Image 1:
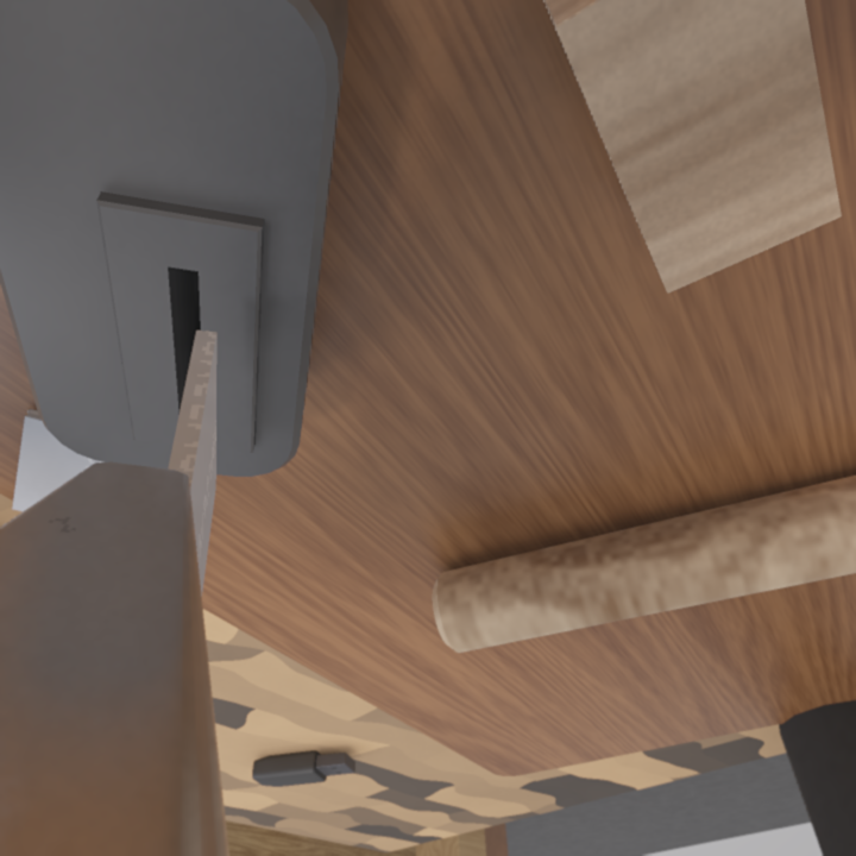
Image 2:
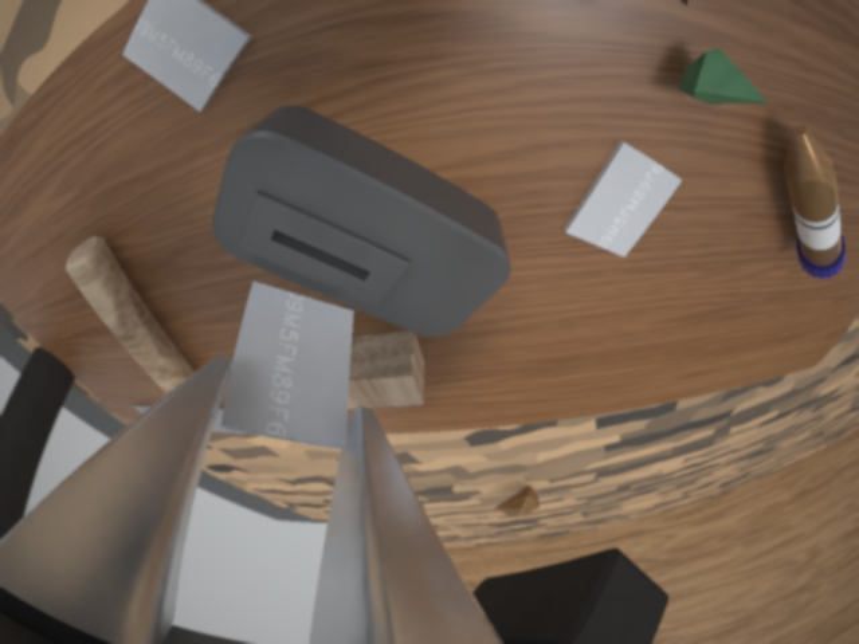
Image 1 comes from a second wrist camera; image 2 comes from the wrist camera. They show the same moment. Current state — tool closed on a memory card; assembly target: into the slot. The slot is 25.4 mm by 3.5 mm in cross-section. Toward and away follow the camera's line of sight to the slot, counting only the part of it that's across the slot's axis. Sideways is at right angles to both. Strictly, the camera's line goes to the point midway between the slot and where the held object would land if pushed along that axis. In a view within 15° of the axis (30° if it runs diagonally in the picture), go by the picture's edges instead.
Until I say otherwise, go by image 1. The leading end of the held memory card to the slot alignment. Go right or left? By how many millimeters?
left, 4.3 mm
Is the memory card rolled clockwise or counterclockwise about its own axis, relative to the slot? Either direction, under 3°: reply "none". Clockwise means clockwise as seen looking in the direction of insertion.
none
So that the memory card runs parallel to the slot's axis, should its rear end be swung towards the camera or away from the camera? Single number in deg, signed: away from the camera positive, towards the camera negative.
8
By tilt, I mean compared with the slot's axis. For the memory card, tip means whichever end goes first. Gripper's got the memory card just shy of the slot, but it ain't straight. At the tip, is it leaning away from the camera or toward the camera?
Away
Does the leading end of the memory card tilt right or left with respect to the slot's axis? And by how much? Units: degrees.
left, 3°
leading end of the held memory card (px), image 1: (207, 414)
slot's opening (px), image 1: (187, 350)
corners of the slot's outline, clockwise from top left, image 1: (167, 266), (198, 271), (204, 418), (179, 415)
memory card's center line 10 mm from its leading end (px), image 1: (198, 472)
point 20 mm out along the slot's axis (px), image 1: (150, 470)
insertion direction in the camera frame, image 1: [-0.03, -0.74, 0.68]
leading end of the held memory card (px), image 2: (303, 298)
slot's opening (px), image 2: (320, 255)
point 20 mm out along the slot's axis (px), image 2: (299, 318)
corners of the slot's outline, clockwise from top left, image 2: (274, 229), (371, 272), (365, 281), (270, 239)
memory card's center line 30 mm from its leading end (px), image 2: (285, 428)
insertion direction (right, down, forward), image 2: [0.01, -0.75, 0.66]
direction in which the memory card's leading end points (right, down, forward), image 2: [-0.05, -0.83, 0.55]
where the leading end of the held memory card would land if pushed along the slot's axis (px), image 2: (314, 267)
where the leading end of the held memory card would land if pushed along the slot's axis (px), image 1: (222, 355)
